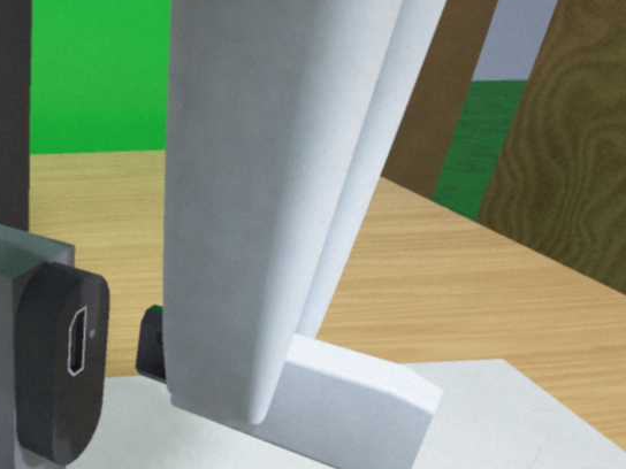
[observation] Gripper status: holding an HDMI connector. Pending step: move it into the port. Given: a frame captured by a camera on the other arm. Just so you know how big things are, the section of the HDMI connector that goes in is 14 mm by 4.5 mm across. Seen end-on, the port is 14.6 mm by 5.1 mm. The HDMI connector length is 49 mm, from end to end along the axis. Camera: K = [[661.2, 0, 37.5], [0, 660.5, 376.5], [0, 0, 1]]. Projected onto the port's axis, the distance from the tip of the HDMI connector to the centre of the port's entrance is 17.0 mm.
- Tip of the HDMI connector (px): (143, 341)
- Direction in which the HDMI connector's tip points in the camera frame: [-0.80, -0.33, 0.50]
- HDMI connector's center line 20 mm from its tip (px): (244, 376)

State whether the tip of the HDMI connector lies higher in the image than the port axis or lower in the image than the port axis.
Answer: Higher

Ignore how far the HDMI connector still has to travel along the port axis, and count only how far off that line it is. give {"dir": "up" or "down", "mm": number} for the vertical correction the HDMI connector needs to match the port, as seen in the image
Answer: {"dir": "down", "mm": 4.8}

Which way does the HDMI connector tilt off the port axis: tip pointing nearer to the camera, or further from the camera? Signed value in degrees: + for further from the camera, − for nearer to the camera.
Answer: 0
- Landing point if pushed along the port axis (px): (68, 315)

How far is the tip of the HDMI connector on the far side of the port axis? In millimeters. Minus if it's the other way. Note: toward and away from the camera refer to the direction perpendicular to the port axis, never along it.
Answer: -7.5

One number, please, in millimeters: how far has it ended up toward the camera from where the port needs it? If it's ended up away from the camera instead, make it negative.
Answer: +7.5 mm
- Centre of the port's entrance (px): (76, 343)
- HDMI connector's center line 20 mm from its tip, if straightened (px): (244, 376)
